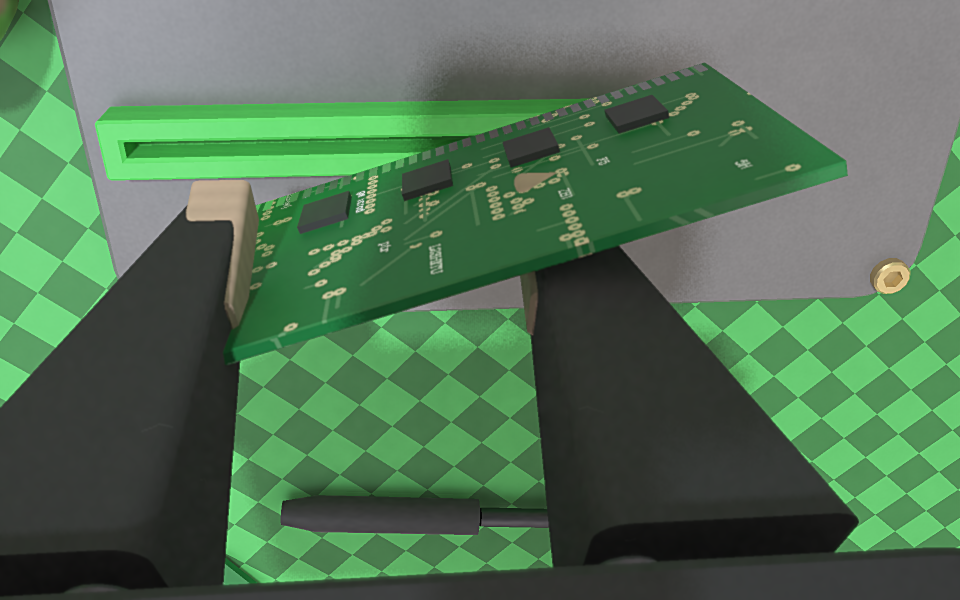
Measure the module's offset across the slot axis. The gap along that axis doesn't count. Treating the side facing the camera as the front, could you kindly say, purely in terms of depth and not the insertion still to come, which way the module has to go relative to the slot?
Toward the back
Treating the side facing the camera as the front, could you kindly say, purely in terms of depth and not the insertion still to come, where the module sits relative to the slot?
In front of it
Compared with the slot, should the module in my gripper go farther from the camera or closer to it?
It should go farther from the camera.
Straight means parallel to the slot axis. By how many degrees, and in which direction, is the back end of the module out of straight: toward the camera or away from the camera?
4°, toward the camera
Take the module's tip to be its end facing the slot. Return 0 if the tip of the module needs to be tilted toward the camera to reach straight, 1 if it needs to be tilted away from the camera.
0
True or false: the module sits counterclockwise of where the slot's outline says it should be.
True.
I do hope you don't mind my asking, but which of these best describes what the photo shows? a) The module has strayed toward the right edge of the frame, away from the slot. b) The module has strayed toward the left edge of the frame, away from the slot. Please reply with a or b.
a
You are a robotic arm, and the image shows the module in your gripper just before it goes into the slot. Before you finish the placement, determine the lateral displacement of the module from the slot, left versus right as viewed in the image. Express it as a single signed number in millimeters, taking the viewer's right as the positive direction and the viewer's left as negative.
+9.0 mm
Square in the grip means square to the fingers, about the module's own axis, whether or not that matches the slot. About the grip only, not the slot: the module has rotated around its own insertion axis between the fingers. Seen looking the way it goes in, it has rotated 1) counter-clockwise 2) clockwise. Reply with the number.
1
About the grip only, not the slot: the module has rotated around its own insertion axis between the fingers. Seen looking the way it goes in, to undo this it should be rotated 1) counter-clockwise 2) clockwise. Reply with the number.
2
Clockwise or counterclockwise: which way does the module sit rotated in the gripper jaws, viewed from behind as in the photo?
Counterclockwise
